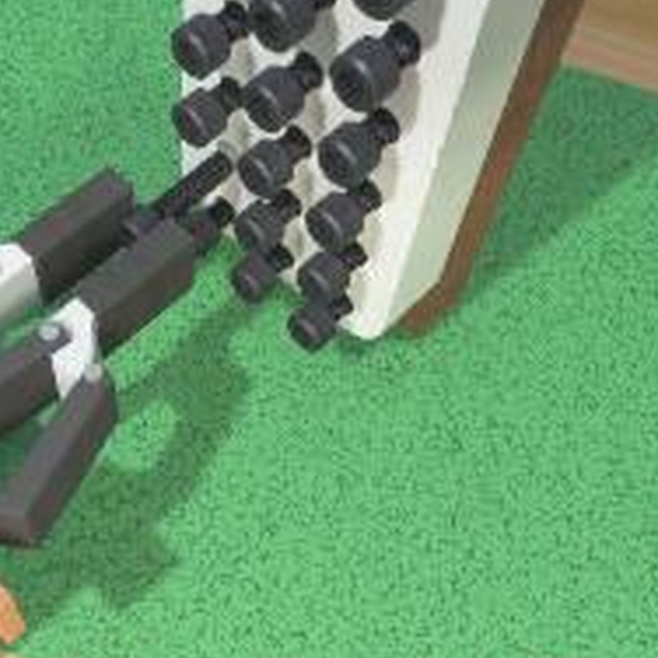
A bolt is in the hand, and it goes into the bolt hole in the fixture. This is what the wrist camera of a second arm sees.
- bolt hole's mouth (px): (229, 155)
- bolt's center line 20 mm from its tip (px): (173, 204)
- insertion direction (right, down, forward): [0.69, -0.65, 0.31]
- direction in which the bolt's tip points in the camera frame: [0.68, -0.66, 0.32]
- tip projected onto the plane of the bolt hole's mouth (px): (230, 157)

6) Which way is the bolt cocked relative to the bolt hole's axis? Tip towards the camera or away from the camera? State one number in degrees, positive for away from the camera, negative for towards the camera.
0
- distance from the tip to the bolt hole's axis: 0.7 mm
